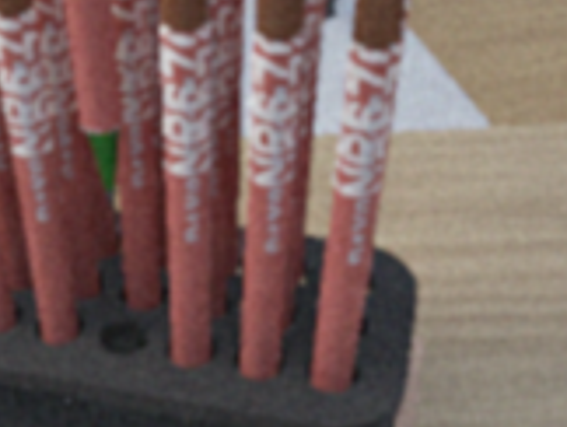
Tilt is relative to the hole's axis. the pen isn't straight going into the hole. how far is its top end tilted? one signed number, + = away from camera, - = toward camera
+3.3°
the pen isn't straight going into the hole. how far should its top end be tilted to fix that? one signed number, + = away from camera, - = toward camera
-3.3°
